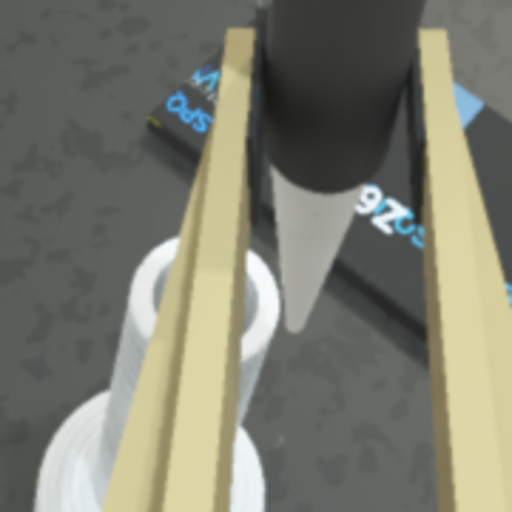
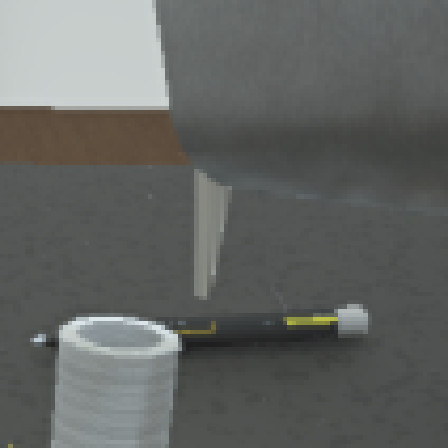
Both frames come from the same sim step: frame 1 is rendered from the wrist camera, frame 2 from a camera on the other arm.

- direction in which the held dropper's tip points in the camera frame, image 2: [-0.01, 0.84, 0.54]
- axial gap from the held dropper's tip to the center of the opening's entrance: 8.8 mm
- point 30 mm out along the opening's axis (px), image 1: (243, 164)
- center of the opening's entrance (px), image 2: (119, 334)
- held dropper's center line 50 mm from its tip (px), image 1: (323, 151)
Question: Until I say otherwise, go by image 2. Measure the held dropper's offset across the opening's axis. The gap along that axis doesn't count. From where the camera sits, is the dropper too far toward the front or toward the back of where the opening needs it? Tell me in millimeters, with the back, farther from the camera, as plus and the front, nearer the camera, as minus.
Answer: -2.3 mm
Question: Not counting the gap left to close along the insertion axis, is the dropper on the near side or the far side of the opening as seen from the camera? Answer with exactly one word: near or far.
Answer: near
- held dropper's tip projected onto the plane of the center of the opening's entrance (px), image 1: (282, 358)
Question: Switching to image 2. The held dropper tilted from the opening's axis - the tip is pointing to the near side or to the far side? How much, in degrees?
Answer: far side, 13.4 degrees
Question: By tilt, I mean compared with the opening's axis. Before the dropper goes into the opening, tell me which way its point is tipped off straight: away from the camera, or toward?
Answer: Away
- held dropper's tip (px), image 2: (203, 295)
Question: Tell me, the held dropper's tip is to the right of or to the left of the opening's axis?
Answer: right
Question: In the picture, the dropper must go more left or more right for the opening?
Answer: More left
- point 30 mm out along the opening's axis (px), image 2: (137, 153)
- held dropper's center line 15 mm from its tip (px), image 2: (211, 209)
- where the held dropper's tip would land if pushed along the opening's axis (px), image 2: (197, 347)
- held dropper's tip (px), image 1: (294, 323)
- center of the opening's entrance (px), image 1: (206, 297)
